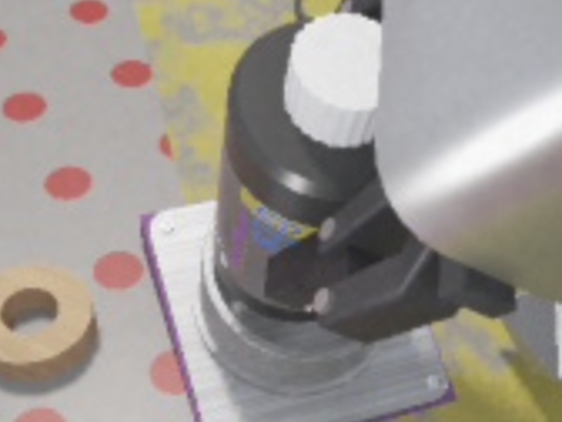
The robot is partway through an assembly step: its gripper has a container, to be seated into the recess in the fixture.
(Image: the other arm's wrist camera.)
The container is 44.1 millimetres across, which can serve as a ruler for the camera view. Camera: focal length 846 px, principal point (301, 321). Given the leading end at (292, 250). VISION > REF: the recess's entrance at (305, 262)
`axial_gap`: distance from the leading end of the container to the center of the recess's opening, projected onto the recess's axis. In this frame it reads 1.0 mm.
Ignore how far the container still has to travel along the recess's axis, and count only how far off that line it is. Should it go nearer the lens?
Yes

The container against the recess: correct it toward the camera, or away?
toward the camera

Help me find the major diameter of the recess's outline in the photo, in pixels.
187

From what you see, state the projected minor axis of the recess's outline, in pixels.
166

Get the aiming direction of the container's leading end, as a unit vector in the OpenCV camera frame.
[-0.14, 0.36, 0.92]

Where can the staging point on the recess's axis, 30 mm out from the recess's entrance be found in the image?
(324, 209)

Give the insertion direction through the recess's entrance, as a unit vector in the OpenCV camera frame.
[-0.14, 0.37, 0.92]

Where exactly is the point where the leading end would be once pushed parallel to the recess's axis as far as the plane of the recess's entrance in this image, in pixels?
(292, 251)

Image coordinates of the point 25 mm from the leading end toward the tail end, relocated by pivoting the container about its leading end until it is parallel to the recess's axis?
(306, 205)

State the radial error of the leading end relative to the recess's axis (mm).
4.9
